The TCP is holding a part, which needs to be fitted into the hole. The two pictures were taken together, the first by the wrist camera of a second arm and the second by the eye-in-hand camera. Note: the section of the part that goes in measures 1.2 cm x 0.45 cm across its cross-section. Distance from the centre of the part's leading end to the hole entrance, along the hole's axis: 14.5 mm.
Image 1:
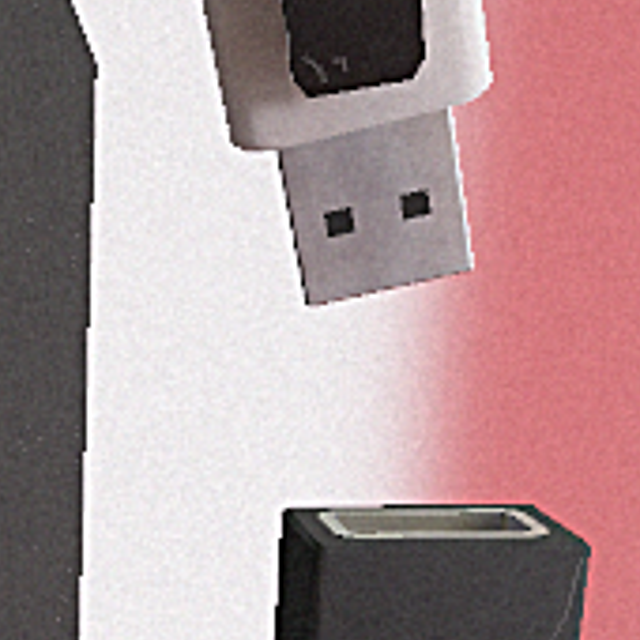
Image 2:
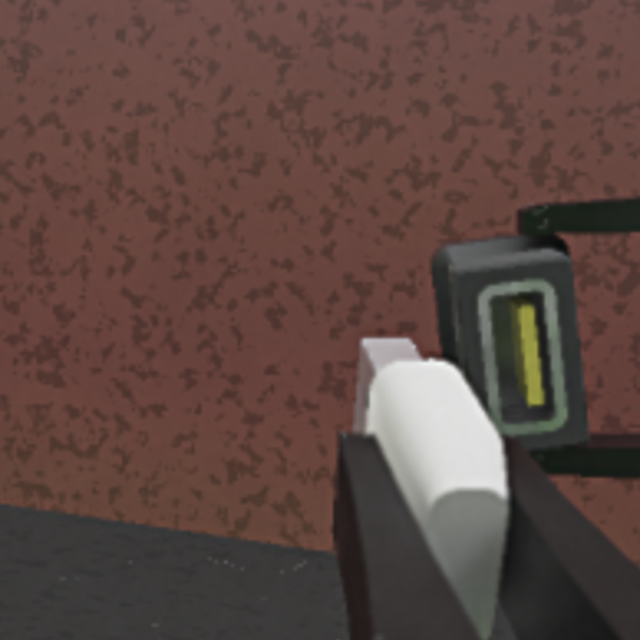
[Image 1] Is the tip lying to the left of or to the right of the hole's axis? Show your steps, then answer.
Tip at (386, 280), hole at (431, 523)
Gap along the axis ≈ 14.5 mm
Pushed straight in, it lands at (371, 477)
Its miss has a component of 63.5 px to the left
Scale that way ≈ 14.22 px/mm
Offset = 63.5 / 14.22 = 4.5 mm
Answer: left

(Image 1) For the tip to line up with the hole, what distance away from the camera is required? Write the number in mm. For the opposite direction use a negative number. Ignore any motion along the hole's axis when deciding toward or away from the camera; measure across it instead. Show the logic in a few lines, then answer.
Tip at (386, 280), hole at (431, 523)
Gap along the axis ≈ 14.5 mm
Pushed straight in, it lands at (371, 477)
Its miss has a component of 42.4 px further from the camera
Scale that way ≈ 3.25 px/mm
Offset = 42.4 / 3.25 = 13.0 mm
Answer: -13.0

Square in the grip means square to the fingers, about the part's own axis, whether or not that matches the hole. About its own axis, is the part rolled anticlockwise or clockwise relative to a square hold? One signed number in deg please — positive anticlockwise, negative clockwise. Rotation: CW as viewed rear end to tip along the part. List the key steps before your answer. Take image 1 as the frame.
Across its tip, its midline runs from (304, 299) to (469, 261)
Square in the fingers, that would run from (304, 299) to (469, 261)
So it's rolled about 0°
Answer: 0

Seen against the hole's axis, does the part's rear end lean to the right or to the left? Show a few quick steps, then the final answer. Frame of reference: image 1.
Tip at (386, 280)
10 mm back along its center line: (363, 144)
If it were straight, that would be at (397, 136)
The difference has a component of 32.0 px to the left
At about 14.47 px/mm, that's 32.0 / 14.47 = 2.2 mm
Its rear end leans asin(2.2 / 10) = 13° that way, so its tip points to the right
Answer: left

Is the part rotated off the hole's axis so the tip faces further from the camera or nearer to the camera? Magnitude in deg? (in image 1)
further, 14°

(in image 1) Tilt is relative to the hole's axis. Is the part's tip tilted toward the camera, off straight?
No.

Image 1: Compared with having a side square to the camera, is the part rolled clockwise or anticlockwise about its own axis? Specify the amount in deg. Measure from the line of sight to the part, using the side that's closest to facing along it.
anticlockwise, 4°

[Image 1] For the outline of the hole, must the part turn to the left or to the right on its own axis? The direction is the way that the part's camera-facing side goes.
right

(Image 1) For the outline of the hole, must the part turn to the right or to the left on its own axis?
right

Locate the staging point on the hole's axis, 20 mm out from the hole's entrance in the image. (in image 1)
(458, 219)

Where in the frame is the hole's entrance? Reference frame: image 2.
(522, 358)

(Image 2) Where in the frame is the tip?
(380, 401)

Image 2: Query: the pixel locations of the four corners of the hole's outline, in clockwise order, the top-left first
(487, 296), (543, 289), (556, 419), (502, 425)

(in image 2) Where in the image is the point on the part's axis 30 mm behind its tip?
(461, 570)

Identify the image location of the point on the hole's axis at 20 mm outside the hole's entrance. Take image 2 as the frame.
(545, 387)

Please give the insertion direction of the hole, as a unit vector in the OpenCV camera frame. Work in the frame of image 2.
[0.16, -0.17, 0.97]

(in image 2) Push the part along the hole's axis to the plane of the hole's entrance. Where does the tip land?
(379, 379)

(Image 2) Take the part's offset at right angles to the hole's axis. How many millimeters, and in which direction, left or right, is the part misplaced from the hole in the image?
13.6 mm, left
